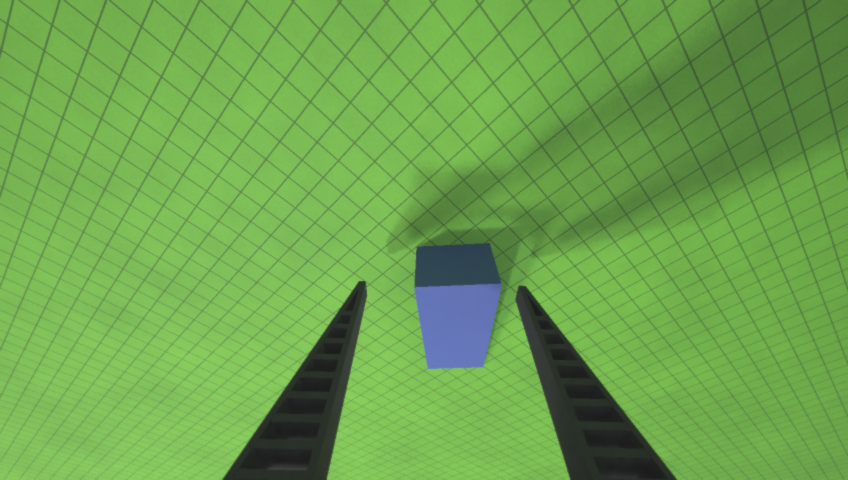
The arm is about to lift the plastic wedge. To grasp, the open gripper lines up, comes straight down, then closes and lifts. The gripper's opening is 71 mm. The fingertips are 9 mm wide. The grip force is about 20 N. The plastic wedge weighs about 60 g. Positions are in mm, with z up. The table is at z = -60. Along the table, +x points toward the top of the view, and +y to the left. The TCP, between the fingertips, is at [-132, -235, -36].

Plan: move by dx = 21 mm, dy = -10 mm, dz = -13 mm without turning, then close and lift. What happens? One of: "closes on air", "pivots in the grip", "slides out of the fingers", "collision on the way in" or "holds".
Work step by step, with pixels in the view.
Open fingertips: [388, 236] and [539, 240]
Their height above the table: 11 mm
Way in: clear.
Between the pads: nothing. They close 5 mm to the side of it.
Answer: closes on air
